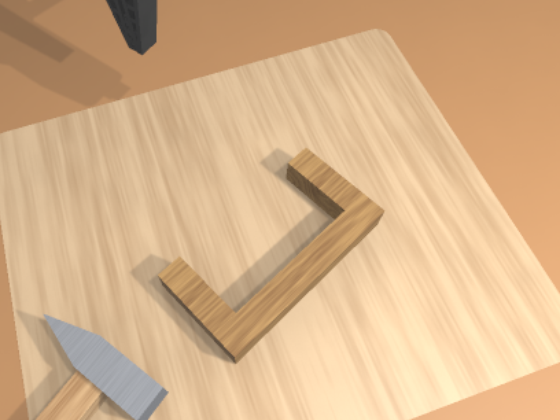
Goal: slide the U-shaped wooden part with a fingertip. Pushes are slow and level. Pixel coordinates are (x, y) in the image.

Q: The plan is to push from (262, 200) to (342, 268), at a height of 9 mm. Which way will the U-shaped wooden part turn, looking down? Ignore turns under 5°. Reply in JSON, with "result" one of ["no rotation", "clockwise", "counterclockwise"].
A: {"result": "clockwise"}
